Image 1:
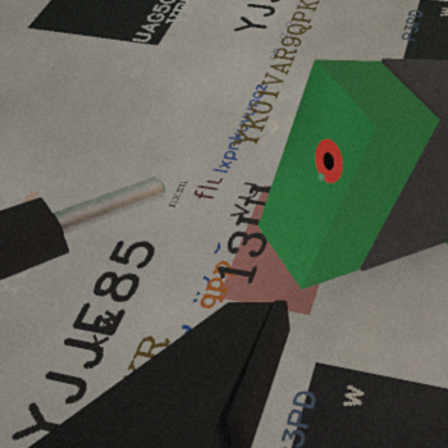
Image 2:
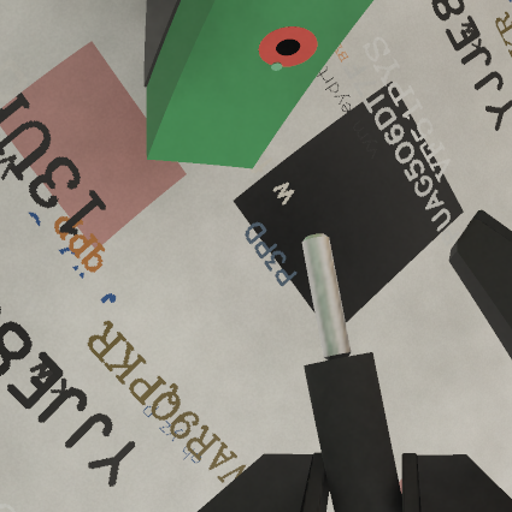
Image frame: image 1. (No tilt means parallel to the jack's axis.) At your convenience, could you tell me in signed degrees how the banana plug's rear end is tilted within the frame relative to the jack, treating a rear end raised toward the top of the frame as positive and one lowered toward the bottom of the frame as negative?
-12°

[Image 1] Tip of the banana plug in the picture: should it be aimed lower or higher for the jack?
lower

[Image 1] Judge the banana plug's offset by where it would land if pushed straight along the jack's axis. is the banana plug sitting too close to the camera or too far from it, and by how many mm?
too far from the camera, 1.0 mm

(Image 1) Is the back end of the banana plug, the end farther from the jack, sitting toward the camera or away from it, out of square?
Away from it

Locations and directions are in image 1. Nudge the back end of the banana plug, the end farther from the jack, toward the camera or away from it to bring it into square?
Toward the camera

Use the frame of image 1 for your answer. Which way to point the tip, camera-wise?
Away from the camera.
